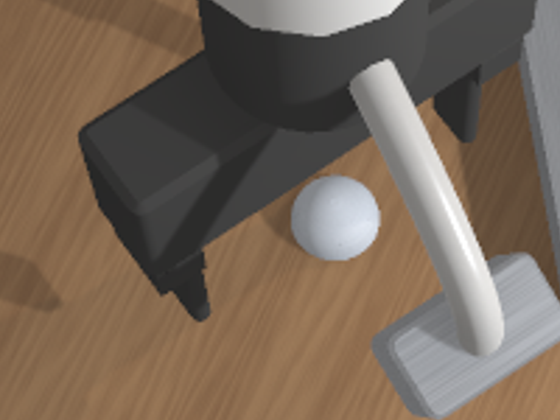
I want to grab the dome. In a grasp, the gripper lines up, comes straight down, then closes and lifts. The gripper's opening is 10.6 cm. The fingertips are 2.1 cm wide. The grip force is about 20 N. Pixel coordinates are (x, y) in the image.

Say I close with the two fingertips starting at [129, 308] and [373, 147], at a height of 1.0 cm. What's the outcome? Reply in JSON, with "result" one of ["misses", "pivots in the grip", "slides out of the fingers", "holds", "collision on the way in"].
{"result": "slides out of the fingers"}
